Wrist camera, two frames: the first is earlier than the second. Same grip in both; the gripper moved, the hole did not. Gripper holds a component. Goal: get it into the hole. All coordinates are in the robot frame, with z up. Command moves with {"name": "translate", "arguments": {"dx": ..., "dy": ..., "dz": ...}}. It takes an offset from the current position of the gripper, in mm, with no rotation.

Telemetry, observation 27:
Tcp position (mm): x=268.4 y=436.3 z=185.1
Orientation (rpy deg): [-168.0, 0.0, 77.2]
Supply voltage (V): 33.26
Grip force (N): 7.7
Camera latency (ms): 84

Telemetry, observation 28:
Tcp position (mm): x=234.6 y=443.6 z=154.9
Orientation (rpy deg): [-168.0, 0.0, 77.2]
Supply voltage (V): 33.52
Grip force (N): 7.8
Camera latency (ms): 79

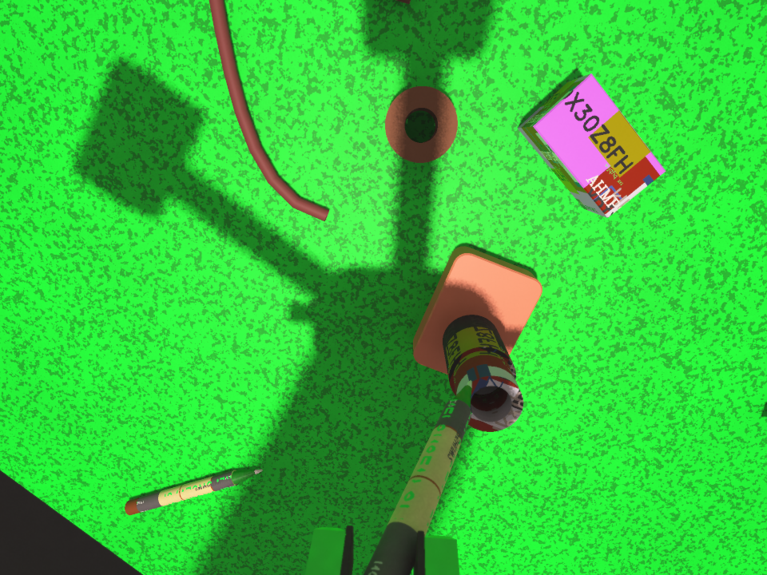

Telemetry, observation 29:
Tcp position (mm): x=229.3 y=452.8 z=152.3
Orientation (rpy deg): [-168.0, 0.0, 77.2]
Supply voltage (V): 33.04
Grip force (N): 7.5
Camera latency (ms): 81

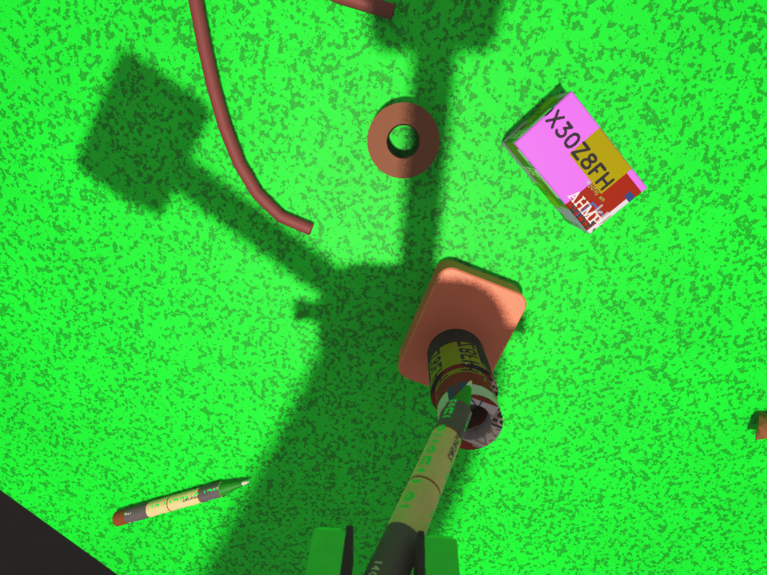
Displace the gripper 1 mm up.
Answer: {"name": "translate", "arguments": {"dx": 0.0, "dy": 0.0, "dz": 1.0}}
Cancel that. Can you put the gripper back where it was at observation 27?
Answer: {"name": "translate", "arguments": {"dx": 39.1, "dy": -16.5, "dz": 32.8}}
